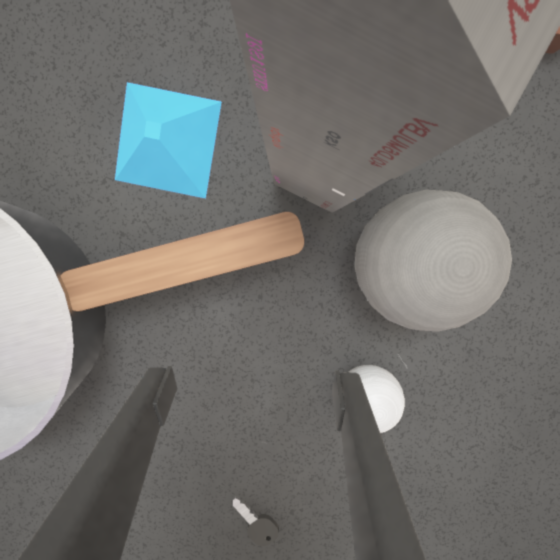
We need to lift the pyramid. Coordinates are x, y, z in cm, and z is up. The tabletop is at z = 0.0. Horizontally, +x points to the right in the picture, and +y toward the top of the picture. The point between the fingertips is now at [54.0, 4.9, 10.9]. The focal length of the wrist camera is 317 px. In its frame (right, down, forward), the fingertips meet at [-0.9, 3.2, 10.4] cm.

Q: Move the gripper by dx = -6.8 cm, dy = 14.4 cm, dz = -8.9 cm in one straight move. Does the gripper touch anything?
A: No

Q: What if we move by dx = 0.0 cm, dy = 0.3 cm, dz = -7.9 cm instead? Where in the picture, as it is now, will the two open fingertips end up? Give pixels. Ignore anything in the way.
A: [222, 312] and [313, 314]

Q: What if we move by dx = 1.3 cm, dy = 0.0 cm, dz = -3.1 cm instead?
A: [230, 345] and [353, 348]
